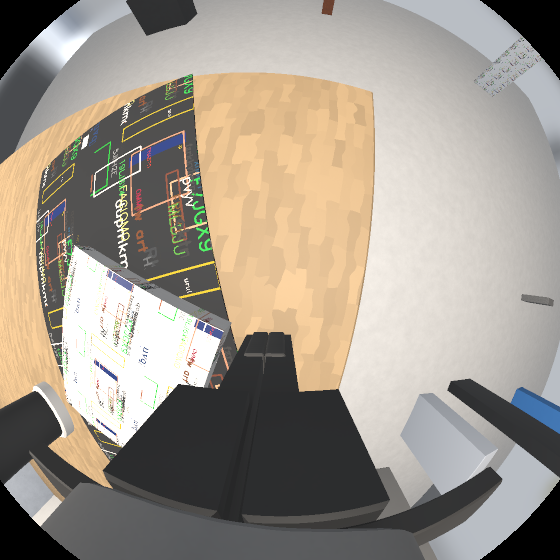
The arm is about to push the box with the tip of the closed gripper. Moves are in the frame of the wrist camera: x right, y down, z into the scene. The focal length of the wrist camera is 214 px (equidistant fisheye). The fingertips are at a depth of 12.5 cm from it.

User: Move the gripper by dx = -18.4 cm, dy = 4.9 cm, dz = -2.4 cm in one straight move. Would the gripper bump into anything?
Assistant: Yes.
